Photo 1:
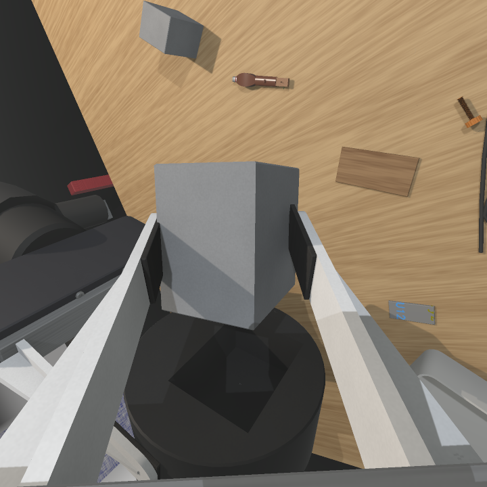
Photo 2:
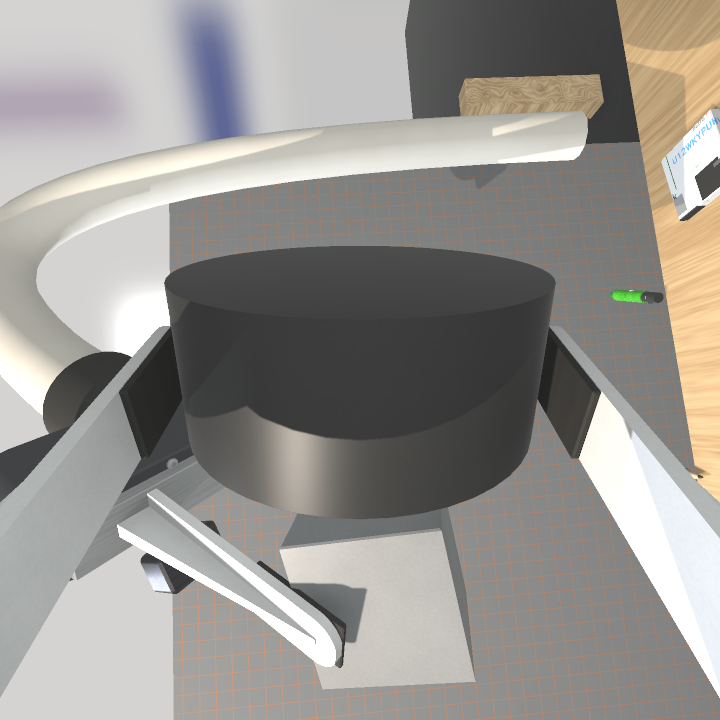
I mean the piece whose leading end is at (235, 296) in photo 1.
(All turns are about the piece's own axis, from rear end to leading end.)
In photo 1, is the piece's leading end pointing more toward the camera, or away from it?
Away
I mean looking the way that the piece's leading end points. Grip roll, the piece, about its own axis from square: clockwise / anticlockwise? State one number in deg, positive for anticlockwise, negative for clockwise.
-28
